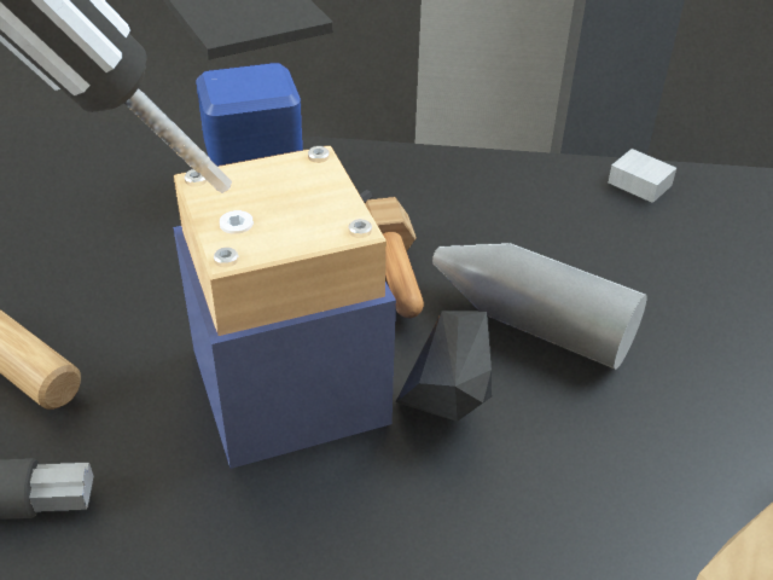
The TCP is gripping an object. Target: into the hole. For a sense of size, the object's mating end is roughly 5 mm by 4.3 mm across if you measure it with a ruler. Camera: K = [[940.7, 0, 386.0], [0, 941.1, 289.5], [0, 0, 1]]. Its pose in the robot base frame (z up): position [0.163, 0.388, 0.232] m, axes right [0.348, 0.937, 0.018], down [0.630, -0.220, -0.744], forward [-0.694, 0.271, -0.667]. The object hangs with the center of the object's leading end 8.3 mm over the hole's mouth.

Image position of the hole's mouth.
(236, 220)
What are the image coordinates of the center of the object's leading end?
(225, 186)
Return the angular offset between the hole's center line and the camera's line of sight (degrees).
53
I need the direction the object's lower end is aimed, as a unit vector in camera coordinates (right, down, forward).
[0.47, 0.49, 0.74]
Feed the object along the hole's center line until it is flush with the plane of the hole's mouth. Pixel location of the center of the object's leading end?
(228, 211)
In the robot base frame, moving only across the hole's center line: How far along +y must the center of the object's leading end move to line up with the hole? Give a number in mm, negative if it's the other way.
1.0
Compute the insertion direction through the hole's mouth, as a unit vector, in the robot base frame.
[0.00, 0.00, -1.00]
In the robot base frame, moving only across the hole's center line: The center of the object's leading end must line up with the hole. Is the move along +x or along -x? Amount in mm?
4.7 mm +x
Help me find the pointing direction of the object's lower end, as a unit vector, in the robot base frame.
[-0.04, 0.53, -0.85]
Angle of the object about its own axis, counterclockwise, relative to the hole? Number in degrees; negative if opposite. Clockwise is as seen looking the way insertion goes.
-7
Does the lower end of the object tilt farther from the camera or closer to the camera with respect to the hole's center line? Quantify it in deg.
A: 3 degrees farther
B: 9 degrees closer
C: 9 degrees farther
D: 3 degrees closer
C
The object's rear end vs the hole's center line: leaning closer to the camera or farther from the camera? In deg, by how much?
9 degrees closer
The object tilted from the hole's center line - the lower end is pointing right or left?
Right
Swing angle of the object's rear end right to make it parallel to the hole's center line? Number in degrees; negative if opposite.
31
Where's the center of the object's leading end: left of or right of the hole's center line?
Left
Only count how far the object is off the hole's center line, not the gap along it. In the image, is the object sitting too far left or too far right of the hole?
Left
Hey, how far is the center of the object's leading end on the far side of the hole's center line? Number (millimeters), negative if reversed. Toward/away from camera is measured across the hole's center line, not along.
4.5
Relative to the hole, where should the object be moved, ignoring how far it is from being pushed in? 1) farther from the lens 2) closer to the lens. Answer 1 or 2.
2
